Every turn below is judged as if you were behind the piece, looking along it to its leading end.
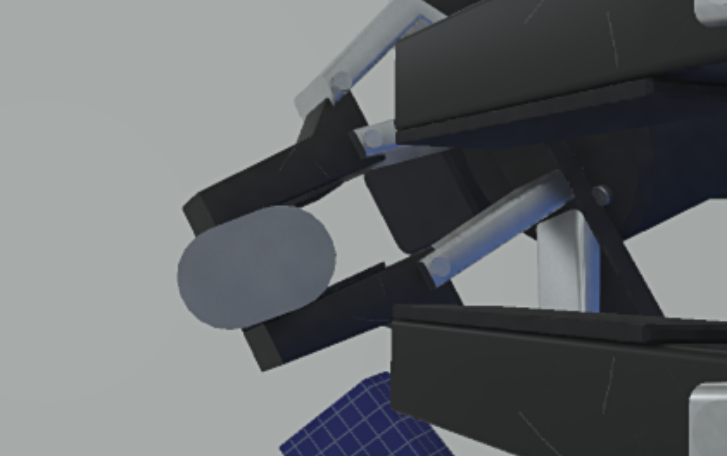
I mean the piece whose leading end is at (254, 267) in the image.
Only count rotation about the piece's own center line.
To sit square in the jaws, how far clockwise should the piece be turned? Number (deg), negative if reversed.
+5
